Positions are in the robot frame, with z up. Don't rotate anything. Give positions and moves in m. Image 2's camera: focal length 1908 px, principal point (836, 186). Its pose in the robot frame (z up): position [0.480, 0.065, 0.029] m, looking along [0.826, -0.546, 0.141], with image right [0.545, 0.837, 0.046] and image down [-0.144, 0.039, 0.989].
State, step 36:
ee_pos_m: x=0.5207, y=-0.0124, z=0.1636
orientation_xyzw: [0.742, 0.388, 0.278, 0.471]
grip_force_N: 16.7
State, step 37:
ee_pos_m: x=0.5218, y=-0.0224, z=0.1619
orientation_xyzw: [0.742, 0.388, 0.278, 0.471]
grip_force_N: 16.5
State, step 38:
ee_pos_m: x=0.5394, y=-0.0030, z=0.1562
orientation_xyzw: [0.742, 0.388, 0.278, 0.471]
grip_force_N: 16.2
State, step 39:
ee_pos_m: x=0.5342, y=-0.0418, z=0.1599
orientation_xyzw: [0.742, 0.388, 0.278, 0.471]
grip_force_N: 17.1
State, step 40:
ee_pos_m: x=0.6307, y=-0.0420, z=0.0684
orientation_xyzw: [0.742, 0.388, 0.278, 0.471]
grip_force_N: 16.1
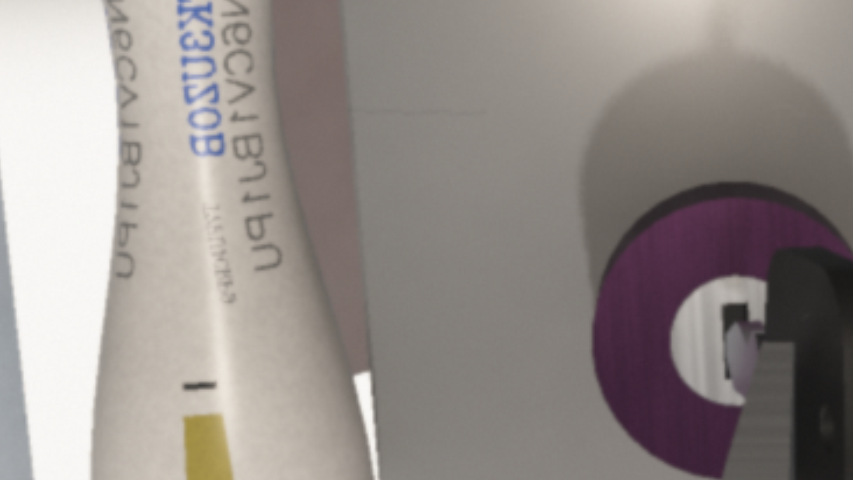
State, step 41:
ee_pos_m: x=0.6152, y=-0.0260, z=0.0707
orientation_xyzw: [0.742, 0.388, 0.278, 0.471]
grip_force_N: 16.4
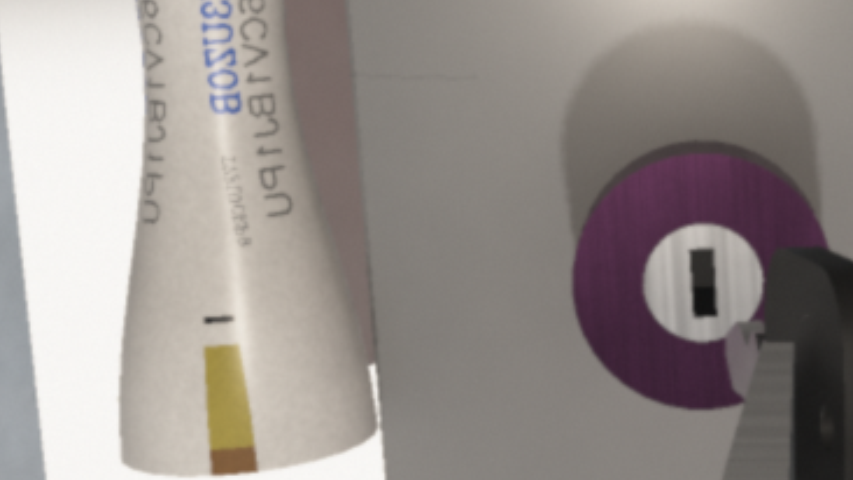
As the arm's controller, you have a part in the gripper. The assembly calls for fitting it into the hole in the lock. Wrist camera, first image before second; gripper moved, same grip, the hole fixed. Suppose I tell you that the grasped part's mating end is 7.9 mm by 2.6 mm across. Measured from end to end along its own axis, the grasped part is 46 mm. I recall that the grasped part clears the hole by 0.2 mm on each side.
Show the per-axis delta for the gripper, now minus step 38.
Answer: x=0.0758, y=-0.0230, z=-0.0855
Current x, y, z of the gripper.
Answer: x=0.6152, y=-0.0260, z=0.0707
